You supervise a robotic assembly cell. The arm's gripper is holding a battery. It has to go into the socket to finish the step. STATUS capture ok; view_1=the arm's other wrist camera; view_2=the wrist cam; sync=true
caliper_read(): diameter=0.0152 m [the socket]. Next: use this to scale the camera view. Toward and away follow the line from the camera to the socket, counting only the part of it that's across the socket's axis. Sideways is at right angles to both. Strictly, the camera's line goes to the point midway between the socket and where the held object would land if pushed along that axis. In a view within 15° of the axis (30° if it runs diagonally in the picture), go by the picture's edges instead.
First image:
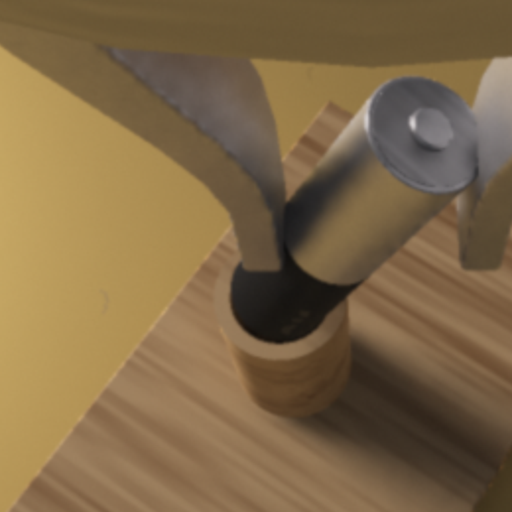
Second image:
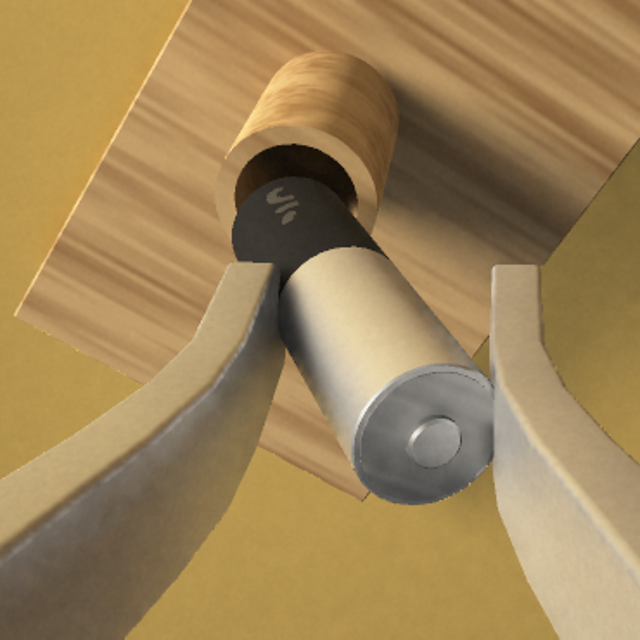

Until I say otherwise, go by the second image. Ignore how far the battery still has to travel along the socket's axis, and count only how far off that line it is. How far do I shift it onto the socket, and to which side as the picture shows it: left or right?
0.7 mm to the left

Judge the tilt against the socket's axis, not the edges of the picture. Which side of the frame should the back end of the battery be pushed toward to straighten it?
Left

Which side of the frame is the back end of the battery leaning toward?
Right

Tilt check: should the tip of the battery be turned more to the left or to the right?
right

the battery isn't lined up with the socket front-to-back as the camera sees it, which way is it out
back, away from the camera

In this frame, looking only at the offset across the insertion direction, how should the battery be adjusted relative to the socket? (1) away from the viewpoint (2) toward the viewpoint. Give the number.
2

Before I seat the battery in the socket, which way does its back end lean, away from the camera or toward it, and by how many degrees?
Toward the camera, by 11 degrees.

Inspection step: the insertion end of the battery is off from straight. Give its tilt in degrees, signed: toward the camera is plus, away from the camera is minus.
-11°

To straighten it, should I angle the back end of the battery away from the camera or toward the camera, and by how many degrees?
Away from the camera, 11 degrees
